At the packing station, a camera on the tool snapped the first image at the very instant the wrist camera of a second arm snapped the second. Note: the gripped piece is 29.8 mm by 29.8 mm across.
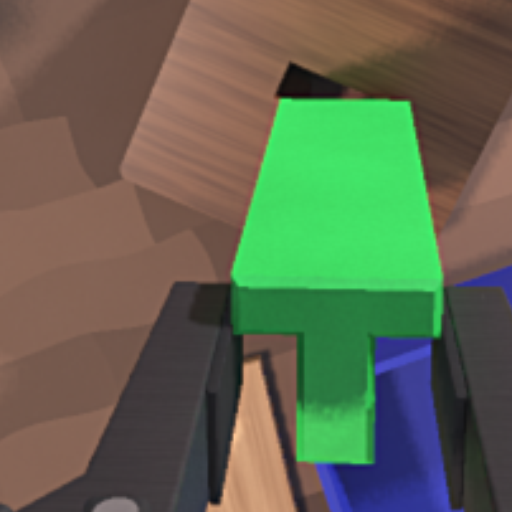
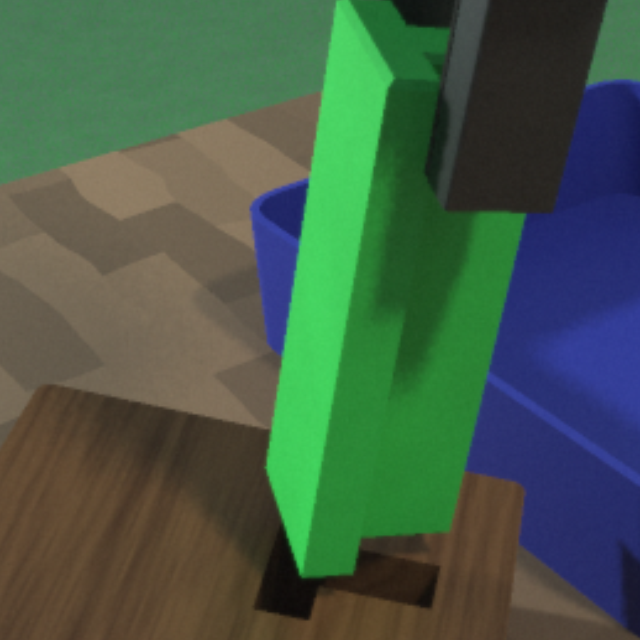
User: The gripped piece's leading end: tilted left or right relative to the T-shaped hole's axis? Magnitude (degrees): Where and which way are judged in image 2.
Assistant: 0°
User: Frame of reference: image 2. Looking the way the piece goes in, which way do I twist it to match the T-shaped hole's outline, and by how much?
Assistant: Clockwise, 24°
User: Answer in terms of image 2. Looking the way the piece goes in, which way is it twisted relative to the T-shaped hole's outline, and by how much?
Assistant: Counterclockwise, 24°
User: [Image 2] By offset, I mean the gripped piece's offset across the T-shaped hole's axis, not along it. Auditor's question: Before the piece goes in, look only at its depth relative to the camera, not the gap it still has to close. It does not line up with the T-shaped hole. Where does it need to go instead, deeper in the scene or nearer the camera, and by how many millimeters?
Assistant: Nearer the camera, 6 mm
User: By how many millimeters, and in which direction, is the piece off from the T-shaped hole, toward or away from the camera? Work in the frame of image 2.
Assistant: 6 mm away from the camera
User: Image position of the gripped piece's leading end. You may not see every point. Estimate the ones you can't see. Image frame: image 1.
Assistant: [344, 159]
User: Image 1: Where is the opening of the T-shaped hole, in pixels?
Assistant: [321, 142]
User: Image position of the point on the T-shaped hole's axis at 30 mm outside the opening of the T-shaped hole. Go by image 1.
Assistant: [318, 185]
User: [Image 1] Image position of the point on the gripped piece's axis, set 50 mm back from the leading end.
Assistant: [340, 247]
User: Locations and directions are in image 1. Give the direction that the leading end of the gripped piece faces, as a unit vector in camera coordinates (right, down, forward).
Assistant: [0.05, -0.23, 0.97]
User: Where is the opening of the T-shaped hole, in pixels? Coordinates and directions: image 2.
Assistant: [353, 570]
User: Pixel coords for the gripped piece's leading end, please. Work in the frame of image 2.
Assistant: [362, 521]
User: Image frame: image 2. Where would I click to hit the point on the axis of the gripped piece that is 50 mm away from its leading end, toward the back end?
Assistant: [408, 289]
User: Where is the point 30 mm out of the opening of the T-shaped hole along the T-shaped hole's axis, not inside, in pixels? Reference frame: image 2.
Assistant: [378, 438]
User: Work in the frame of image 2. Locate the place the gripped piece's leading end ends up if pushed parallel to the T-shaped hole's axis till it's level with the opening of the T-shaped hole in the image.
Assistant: [357, 549]
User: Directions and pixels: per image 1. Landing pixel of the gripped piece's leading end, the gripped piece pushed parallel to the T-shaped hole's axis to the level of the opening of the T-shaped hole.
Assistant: [344, 150]
